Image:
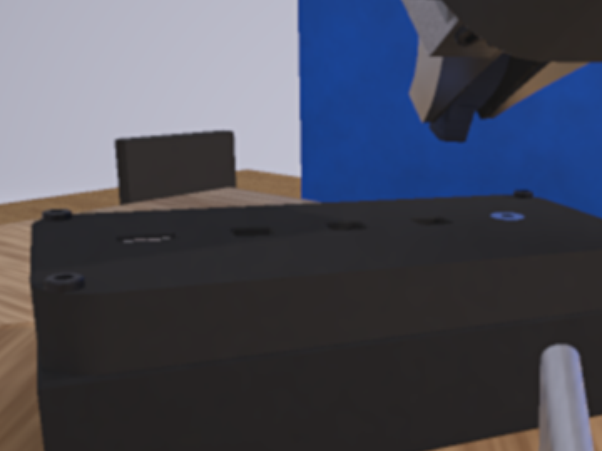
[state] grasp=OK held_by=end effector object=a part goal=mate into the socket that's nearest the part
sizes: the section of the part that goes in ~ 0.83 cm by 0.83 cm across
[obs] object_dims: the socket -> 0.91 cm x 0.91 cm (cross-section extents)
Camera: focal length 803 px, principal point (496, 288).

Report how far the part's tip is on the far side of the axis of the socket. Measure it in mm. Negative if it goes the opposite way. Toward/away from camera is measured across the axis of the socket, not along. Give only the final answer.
2.0
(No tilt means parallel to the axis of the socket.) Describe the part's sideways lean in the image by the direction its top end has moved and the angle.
Right, 13°
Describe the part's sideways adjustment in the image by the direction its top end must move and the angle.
Left, 13°
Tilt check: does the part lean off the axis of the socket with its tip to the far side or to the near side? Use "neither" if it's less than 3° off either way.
far side
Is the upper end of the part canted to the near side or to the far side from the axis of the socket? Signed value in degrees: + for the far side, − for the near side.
-18
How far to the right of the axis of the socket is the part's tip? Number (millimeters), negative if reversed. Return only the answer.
3.5
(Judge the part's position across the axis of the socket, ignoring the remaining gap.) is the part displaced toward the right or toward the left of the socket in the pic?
toward the right
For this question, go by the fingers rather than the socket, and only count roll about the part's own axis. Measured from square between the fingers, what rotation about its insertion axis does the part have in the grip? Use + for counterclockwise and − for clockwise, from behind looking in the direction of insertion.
-14°
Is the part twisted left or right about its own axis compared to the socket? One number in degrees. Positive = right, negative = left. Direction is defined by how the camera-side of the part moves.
2
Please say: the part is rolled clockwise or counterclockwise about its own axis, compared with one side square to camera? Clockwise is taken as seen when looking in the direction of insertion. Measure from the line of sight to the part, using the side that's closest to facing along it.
counterclockwise
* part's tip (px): (447, 134)
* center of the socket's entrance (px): (431, 220)
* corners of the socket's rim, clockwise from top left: (408, 218), (439, 216), (454, 223), (422, 225)
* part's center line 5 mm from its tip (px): (452, 117)
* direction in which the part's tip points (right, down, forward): [-0.29, 0.80, 0.53]
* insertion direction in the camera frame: [-0.05, 0.96, 0.28]
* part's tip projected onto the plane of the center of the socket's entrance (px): (444, 219)
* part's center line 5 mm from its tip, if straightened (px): (447, 115)
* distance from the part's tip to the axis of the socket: 4.0 mm
